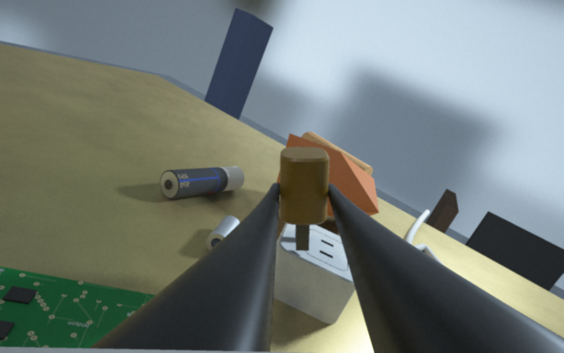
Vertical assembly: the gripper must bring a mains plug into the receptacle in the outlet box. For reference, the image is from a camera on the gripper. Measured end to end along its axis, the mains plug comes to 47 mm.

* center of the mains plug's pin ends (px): (301, 244)
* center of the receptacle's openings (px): (326, 248)
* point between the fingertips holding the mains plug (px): (302, 186)
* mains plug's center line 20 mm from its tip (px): (302, 206)
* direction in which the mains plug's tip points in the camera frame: [-0.01, 0.96, 0.29]
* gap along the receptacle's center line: 1.4 mm
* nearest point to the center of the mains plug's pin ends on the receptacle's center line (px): (327, 246)
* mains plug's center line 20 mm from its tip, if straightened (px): (318, 210)

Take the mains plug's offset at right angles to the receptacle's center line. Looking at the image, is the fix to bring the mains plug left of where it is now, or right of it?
The fix is to bring it right.

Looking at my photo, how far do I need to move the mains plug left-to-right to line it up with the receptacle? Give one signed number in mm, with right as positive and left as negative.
+12.4 mm

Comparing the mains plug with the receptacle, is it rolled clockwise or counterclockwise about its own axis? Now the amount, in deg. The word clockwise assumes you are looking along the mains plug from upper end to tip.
9° counterclockwise

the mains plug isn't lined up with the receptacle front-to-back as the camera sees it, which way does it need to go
back, away from the camera

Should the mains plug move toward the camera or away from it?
away

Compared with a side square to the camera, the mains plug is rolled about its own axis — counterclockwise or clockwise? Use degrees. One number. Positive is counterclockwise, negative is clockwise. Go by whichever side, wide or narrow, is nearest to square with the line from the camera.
3
